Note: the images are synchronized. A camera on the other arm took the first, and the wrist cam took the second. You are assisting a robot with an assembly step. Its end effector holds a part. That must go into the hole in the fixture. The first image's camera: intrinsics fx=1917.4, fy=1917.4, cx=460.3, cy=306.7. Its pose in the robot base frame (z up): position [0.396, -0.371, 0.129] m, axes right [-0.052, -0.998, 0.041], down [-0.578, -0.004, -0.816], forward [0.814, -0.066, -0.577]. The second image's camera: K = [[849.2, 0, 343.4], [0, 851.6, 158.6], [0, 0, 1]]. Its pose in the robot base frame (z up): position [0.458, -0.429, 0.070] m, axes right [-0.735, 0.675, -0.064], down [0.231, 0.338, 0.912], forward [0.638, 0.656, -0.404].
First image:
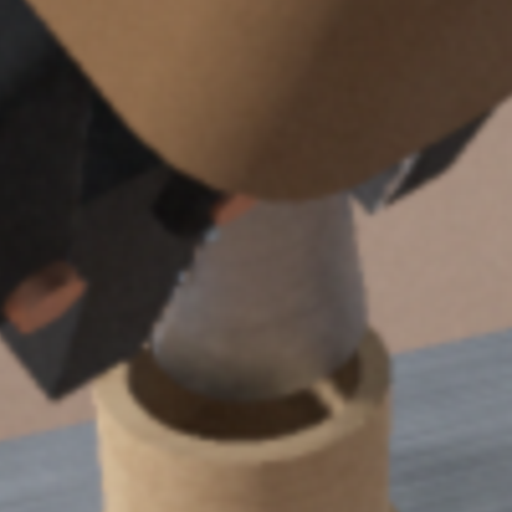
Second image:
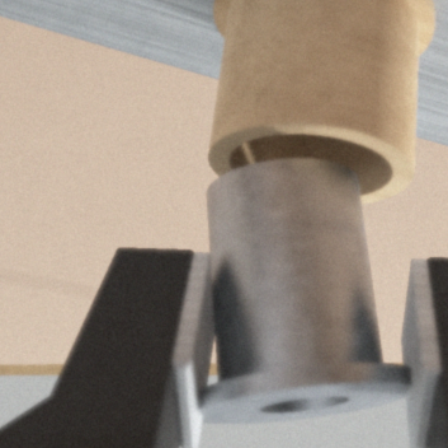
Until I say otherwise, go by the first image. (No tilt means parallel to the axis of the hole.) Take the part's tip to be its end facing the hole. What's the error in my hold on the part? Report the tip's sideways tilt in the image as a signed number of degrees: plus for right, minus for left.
8°

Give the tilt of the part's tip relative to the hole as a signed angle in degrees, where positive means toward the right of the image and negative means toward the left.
+8°

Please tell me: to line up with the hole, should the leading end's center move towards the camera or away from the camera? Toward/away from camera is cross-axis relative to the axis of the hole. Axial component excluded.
towards

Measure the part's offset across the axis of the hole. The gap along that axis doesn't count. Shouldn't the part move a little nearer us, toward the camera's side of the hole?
Yes

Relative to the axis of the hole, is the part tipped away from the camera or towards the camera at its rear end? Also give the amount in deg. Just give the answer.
towards, 7°

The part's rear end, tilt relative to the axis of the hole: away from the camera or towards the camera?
towards

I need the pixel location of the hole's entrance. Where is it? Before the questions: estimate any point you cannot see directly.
[244, 368]

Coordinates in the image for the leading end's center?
[260, 322]

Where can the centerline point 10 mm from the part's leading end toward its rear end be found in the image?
[241, 236]

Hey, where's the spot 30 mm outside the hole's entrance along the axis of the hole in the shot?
[234, 57]

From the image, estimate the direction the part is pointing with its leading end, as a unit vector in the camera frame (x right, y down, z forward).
[0.08, 0.73, 0.68]

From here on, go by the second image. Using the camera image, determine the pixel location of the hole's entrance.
[311, 169]

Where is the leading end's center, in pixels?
[283, 189]

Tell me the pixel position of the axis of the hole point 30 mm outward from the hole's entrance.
[289, 421]

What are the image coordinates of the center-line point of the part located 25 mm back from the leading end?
[303, 395]

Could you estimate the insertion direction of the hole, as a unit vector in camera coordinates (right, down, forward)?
[0.06, -0.91, 0.40]

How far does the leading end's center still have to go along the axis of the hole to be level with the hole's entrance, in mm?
2.4 mm

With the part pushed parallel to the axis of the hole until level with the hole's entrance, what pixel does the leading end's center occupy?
[284, 172]

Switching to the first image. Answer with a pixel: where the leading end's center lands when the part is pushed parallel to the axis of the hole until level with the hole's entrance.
[260, 345]

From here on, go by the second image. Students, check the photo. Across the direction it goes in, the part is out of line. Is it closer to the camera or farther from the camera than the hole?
Farther

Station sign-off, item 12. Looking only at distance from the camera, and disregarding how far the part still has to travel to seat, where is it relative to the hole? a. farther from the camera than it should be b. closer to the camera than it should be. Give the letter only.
a
